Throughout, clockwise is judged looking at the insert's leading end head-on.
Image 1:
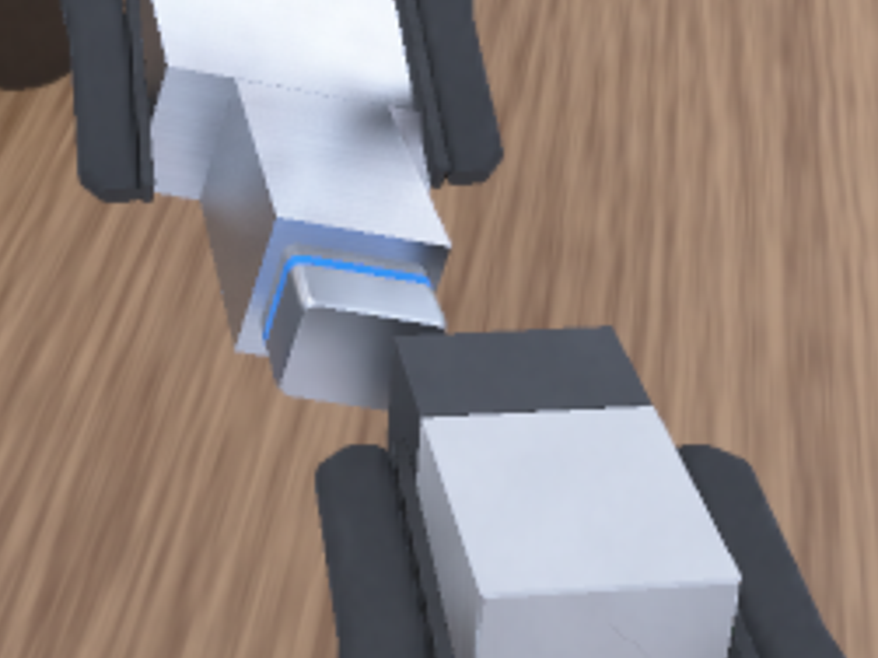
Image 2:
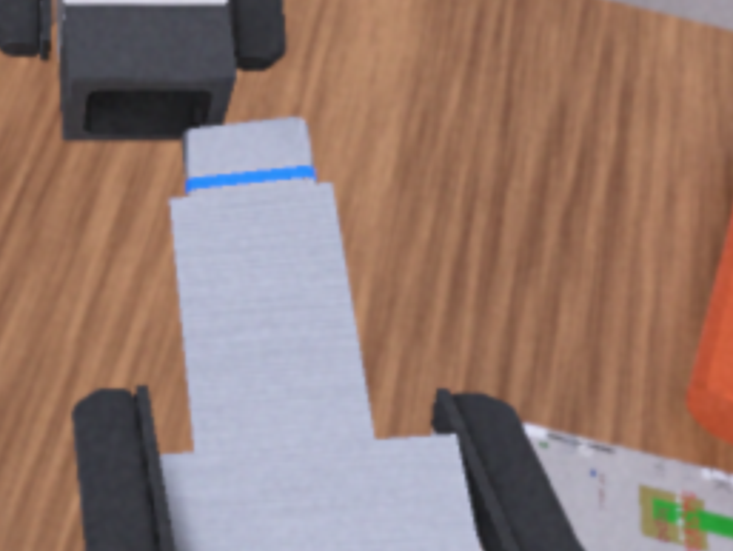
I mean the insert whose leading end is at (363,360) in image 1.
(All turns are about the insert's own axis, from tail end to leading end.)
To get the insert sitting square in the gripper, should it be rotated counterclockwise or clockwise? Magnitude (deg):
Counterclockwise, 15°
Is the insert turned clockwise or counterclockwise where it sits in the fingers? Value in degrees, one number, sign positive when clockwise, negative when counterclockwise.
+15
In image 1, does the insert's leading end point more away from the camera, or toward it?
Toward
